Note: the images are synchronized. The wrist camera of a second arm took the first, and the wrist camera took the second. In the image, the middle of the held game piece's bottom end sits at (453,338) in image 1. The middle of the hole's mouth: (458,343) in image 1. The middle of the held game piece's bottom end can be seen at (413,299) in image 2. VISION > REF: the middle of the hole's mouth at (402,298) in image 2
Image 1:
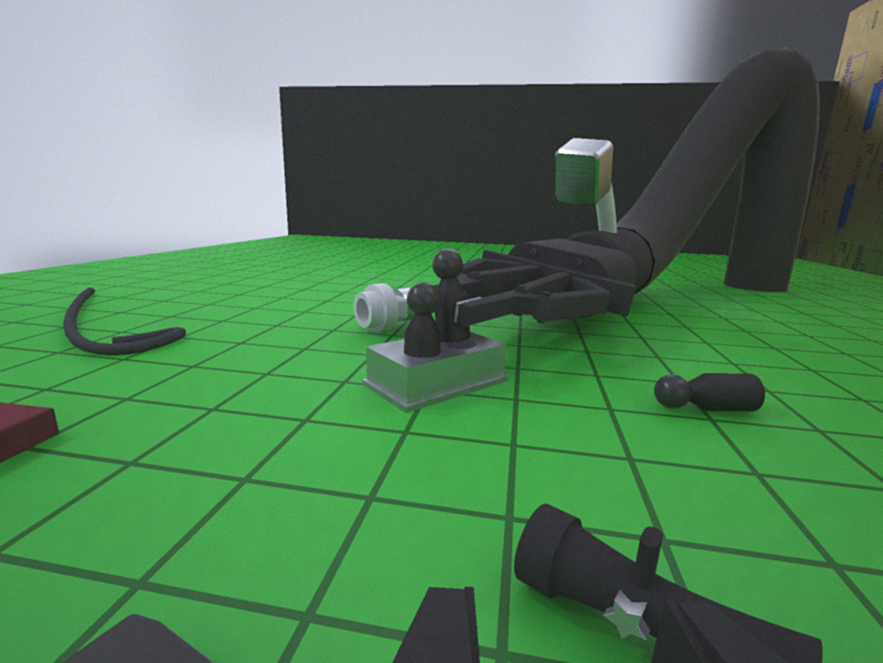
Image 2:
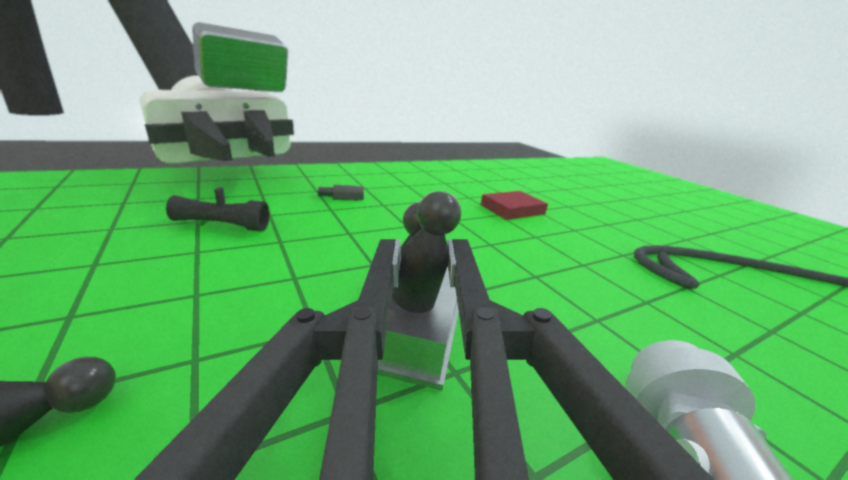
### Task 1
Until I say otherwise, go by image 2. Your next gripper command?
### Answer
Tilt the held game piece's tail end 8 degrees left, pivoting on its lower end. Shift the held game piece 4.5 mm left and 1.7 mm to the far side. Then push it straight in.
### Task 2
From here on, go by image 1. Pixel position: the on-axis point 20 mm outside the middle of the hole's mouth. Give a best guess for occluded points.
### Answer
(460,305)
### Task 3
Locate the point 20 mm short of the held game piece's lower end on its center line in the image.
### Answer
(450,300)
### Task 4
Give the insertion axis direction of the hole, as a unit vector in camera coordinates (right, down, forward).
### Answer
[-0.03, 0.96, 0.28]
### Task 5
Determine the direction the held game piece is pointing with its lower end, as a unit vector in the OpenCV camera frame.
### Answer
[0.09, 0.98, 0.19]
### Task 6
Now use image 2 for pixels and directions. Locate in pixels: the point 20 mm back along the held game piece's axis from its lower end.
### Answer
(426,257)
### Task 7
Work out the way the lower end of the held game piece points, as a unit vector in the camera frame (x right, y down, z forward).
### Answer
[-0.25, 0.87, 0.42]
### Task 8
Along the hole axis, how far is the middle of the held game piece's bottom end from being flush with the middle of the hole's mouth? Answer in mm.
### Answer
1.4 mm
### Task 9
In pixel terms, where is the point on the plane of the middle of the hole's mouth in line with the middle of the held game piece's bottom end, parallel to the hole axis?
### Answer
(413,302)
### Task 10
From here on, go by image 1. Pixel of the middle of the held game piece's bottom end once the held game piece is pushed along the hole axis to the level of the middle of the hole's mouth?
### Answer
(453,341)
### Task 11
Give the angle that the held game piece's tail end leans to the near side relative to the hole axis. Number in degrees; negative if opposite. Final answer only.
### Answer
-5
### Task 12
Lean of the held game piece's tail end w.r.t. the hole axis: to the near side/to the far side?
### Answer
Far side
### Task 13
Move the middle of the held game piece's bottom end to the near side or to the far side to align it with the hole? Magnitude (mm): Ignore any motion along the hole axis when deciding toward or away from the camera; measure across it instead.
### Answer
Near side, 4.2 mm
